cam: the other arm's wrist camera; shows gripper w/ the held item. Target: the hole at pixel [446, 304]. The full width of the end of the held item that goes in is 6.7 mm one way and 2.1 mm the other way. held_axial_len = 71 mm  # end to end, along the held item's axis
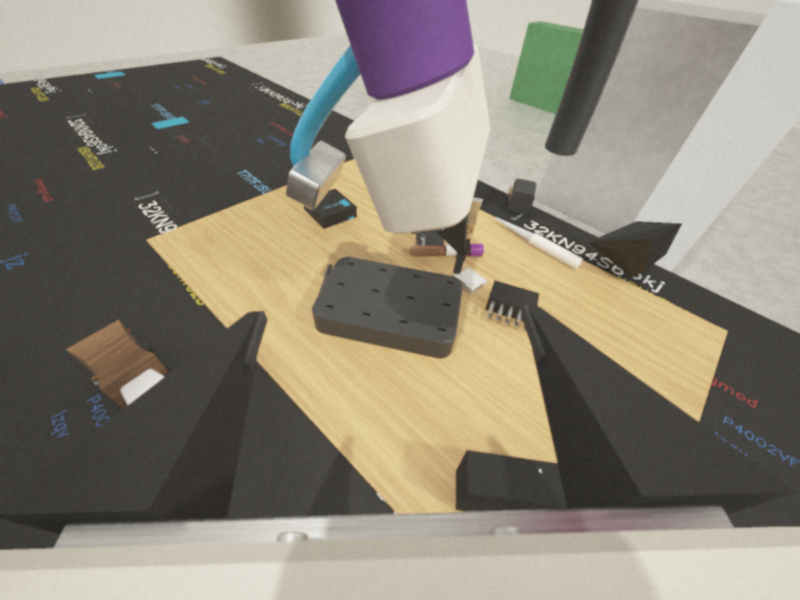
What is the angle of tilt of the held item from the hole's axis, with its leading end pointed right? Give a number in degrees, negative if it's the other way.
-1
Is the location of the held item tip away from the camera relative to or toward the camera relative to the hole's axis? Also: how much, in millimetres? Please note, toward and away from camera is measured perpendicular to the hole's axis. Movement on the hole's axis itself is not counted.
away, 28.0 mm
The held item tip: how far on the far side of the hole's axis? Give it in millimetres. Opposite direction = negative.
28.0
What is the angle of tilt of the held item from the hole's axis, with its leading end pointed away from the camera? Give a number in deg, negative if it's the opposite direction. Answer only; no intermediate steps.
1
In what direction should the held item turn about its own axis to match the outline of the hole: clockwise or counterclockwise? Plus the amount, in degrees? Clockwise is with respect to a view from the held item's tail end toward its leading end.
Can't tell exactly from this view: somewhere between 10 degrees clockwise and 30 degrees counterclockwise. I'd look again from closer, or from another side.
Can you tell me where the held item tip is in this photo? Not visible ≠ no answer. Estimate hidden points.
[456, 273]
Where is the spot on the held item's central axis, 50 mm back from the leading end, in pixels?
[469, 224]
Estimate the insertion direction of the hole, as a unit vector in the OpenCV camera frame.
[-0.05, 0.69, 0.73]
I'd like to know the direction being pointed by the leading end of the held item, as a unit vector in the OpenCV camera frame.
[-0.07, 0.67, 0.74]
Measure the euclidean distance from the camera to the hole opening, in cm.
28.8 cm
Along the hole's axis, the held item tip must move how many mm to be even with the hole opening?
11.2 mm
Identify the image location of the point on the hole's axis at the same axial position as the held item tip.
[448, 295]
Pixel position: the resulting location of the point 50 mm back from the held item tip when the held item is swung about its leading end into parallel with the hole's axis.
[467, 224]
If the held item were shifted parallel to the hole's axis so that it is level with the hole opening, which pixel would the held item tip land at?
[454, 282]
